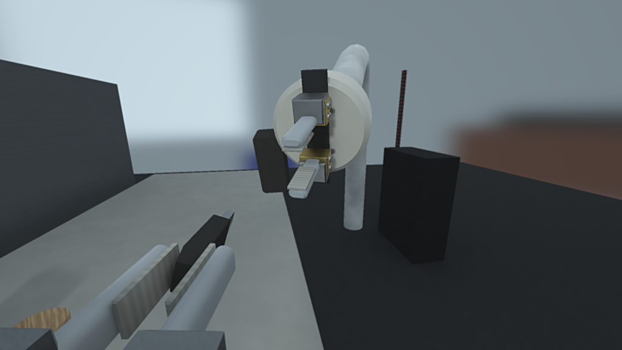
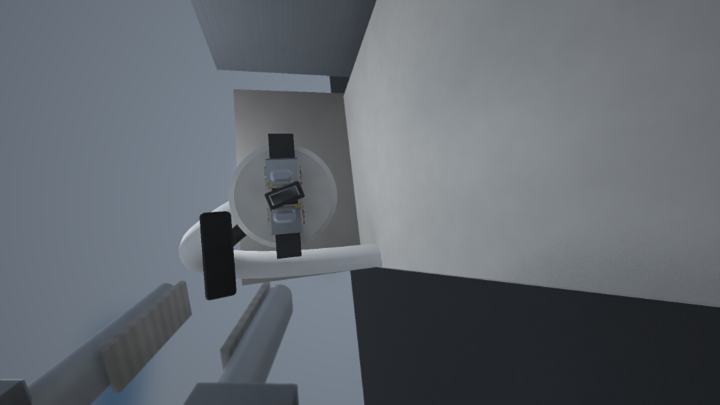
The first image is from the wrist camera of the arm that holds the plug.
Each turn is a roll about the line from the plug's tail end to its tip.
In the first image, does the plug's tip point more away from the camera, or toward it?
Away
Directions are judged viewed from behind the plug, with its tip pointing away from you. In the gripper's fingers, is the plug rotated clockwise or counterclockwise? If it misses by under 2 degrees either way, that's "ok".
Clockwise
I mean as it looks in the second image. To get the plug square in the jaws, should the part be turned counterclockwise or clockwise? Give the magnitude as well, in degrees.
19 degrees clockwise
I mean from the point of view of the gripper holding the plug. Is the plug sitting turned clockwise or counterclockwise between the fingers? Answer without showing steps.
Clockwise
